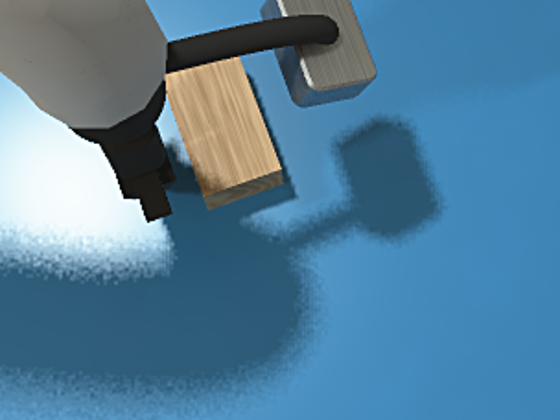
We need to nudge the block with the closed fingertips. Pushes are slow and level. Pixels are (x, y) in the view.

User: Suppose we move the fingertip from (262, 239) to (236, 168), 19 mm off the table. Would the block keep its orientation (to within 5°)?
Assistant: Yes
